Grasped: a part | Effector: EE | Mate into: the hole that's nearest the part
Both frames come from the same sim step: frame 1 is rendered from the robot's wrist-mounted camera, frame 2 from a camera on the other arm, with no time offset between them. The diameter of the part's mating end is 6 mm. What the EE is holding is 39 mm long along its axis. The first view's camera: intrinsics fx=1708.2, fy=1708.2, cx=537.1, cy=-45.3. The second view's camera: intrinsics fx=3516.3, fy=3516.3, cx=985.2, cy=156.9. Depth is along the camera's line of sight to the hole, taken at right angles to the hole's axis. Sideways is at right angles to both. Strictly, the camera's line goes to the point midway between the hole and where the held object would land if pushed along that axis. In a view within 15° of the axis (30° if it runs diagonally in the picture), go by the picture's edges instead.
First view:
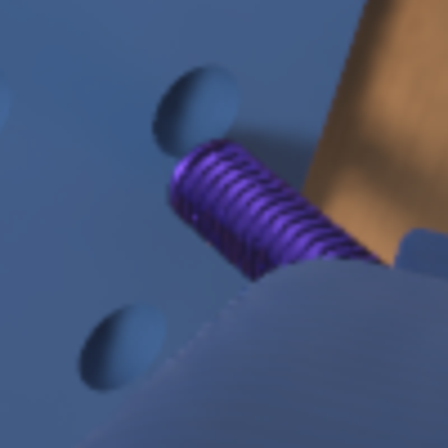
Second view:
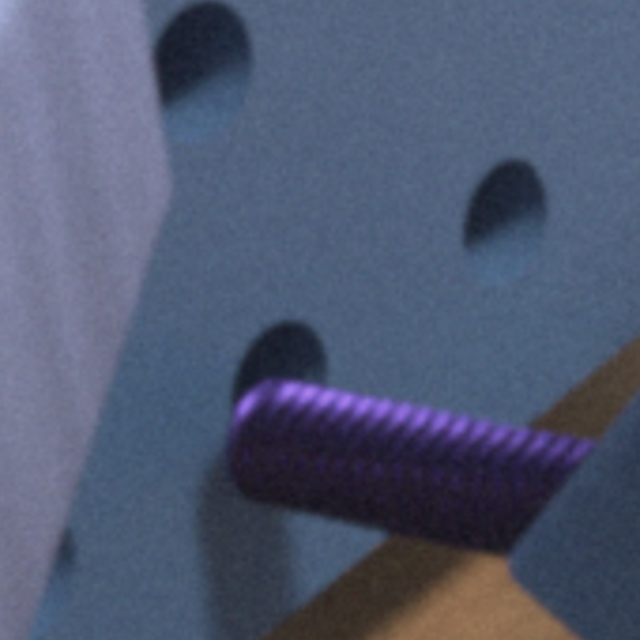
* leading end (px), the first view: (206, 178)
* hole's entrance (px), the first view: (197, 112)
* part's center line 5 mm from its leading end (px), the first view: (250, 215)
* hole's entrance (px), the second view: (280, 387)
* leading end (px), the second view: (267, 440)
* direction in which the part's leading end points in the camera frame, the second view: [-0.83, -0.11, 0.55]
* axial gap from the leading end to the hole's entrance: 0.2 cm
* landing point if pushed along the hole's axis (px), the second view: (230, 430)
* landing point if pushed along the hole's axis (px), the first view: (185, 161)

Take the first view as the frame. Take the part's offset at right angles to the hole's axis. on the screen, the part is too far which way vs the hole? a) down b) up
a

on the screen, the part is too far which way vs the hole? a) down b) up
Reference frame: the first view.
a

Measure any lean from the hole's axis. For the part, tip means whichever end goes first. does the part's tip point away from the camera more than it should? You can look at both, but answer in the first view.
yes

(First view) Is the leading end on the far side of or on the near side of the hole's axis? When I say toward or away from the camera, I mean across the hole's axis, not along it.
far side

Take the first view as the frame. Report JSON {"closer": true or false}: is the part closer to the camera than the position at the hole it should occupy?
{"closer": false}

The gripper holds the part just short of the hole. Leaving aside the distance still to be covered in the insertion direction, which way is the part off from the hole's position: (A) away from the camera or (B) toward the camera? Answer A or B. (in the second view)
B
